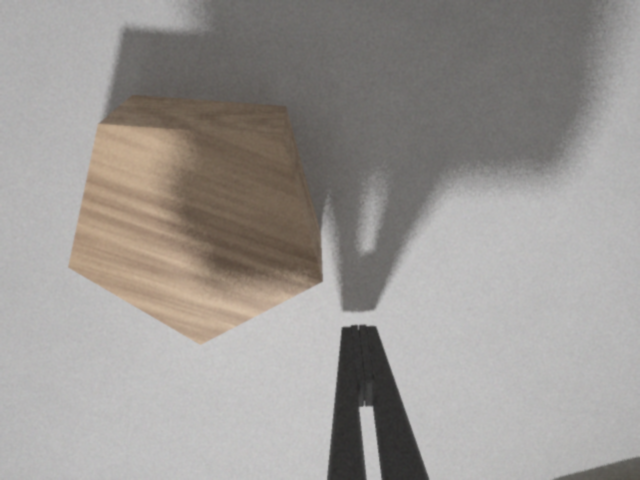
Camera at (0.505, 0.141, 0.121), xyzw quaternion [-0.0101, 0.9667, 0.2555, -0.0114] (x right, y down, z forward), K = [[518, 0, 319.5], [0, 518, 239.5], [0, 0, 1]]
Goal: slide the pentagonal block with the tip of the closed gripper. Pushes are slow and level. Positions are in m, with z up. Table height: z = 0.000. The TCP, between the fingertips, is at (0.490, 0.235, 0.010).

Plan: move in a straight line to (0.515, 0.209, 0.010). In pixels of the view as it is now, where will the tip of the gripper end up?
(263, 255)

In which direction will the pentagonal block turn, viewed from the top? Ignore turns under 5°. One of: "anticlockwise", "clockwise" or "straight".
straight
